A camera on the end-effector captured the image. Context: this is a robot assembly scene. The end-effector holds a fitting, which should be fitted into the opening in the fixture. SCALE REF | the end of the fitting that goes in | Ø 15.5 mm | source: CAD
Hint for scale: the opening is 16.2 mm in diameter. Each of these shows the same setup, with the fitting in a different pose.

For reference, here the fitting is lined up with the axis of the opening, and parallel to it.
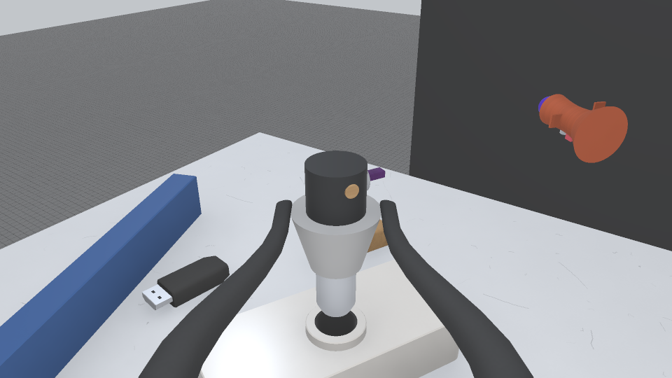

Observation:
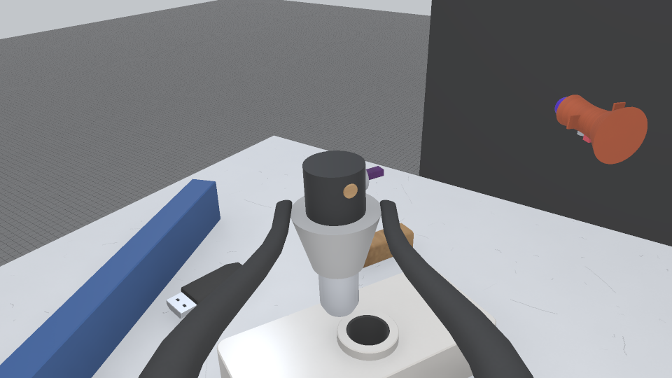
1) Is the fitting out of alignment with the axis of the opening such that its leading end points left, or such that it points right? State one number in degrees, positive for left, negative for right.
-2

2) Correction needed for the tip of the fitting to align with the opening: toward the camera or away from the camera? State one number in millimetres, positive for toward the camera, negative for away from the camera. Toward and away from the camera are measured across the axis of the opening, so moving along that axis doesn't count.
4
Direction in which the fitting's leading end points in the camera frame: [0.04, 0.88, 0.47]
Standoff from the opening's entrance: 8 mm

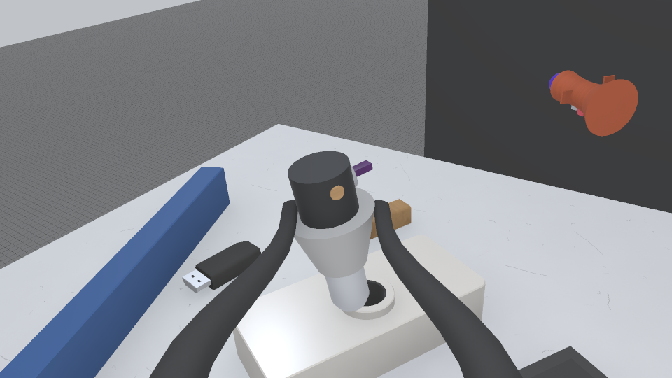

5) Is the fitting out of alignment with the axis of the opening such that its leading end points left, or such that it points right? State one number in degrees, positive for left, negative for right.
-8

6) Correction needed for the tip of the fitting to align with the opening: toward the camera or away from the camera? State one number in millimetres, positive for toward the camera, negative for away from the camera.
-15
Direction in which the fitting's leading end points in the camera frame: [0.20, 0.84, 0.51]
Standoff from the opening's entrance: 9 mm

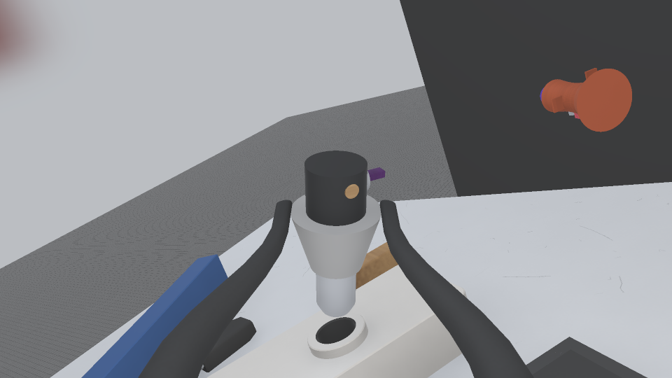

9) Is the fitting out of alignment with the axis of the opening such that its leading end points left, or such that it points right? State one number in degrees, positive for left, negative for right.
16
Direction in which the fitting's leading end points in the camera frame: [0.00, 0.88, 0.47]
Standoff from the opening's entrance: 10 mm

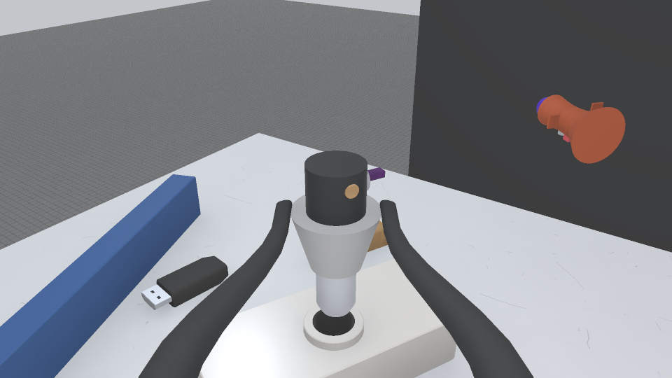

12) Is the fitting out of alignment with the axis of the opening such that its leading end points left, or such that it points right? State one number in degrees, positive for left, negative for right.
0

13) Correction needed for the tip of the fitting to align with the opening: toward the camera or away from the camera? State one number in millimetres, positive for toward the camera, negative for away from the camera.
-1
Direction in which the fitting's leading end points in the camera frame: [0.00, 0.88, 0.47]
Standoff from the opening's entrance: 8 mm

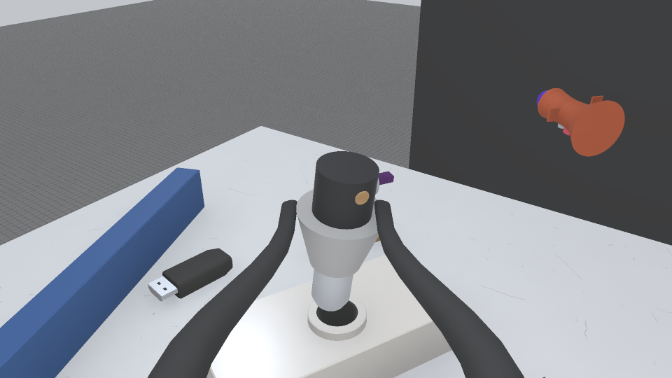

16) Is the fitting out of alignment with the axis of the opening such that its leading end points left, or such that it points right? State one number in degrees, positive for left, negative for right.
6

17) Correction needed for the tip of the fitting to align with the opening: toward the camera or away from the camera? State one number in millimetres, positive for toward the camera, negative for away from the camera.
-3
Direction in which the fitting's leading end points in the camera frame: [-0.10, 0.83, 0.54]
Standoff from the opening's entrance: 9 mm

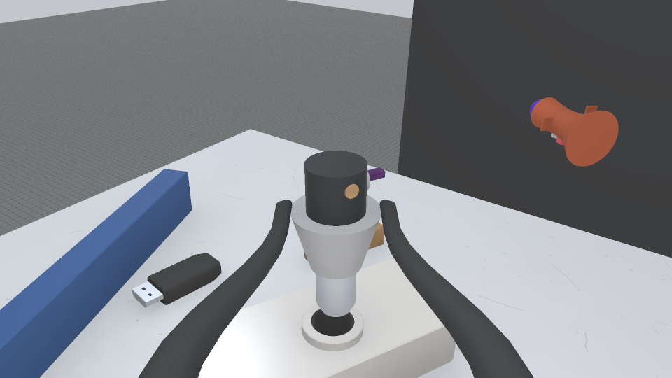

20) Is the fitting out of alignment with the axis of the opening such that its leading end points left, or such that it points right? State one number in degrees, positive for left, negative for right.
-2

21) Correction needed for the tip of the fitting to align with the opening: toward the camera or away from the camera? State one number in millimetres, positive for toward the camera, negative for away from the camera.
3
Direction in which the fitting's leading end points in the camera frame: [0.00, 0.88, 0.47]
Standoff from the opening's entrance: 5 mm

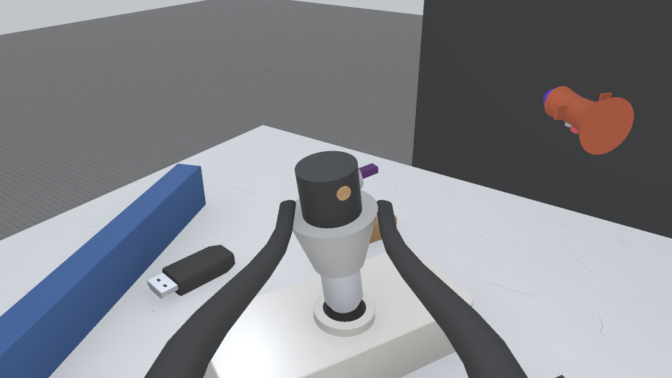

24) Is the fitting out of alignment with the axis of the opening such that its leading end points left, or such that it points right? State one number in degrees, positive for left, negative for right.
-6

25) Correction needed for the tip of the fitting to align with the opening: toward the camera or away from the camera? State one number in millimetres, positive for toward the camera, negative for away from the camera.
2
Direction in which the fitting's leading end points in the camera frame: [0.11, 0.85, 0.52]
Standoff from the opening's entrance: 1 mm
